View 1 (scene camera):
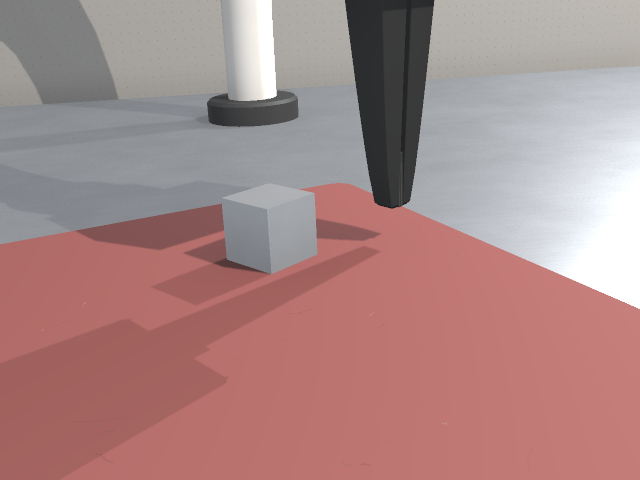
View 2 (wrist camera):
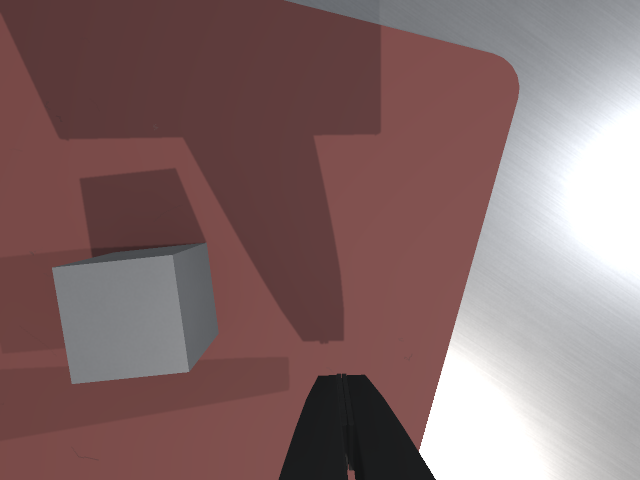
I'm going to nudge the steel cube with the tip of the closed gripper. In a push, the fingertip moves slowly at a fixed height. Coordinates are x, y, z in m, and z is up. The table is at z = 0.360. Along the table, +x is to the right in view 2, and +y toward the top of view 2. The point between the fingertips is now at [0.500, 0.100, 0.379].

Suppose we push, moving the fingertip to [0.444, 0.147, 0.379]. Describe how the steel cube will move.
It slides, and turns counterclockwise by about 35° (seen from above).

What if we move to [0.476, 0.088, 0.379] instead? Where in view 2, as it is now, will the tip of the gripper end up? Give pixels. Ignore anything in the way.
[261, 429]

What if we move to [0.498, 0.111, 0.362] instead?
[332, 338]

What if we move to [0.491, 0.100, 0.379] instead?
[312, 391]

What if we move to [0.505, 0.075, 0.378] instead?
[356, 466]
